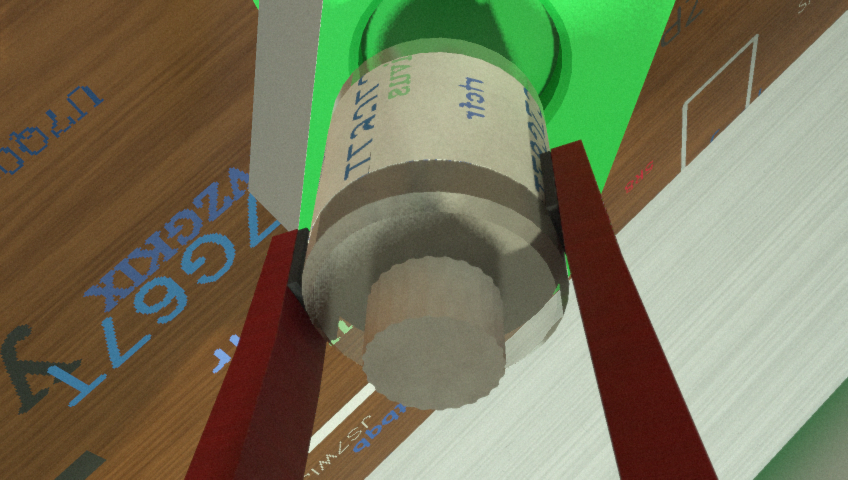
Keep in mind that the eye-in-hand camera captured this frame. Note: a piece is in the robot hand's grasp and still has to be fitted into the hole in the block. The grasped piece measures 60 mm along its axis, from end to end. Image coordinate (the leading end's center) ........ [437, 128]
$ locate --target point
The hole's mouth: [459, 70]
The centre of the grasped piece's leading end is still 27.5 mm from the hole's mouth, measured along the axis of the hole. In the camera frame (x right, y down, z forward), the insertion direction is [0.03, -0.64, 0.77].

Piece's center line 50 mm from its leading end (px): [434, 314]
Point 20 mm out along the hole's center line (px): [459, 118]
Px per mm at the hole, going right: 4.5
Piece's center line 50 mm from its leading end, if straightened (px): [430, 308]
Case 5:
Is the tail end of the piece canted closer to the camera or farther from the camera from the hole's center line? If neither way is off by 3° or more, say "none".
none
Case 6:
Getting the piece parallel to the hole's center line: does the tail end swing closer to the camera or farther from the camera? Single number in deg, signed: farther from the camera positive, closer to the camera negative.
-1
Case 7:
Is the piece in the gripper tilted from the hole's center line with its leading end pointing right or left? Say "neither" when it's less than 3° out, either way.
neither
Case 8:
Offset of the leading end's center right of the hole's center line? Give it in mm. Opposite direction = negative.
-4
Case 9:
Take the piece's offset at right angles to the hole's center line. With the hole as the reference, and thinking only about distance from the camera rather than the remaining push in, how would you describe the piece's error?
Closer to the camera than the target
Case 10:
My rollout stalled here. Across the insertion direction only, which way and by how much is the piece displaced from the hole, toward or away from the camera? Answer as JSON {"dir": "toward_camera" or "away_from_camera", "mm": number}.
{"dir": "toward_camera", "mm": 2}
